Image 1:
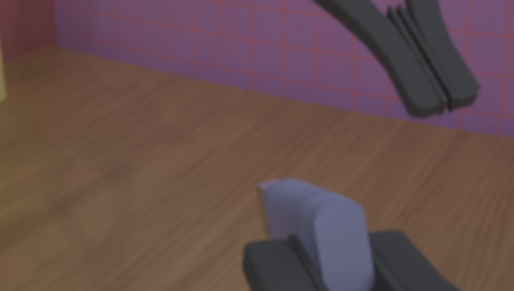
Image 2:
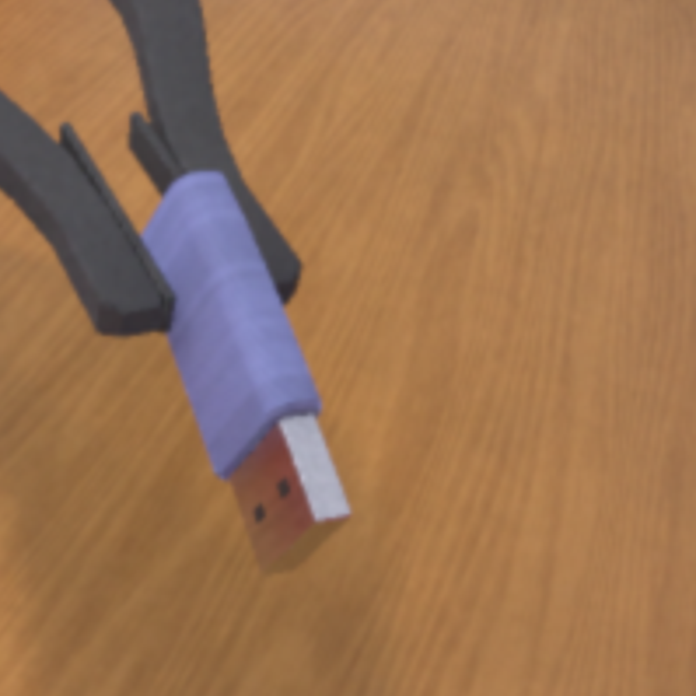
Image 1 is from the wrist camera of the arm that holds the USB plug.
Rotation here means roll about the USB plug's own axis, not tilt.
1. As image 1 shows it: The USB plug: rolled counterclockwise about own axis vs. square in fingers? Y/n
yes
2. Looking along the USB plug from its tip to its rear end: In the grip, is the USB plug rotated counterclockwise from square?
no
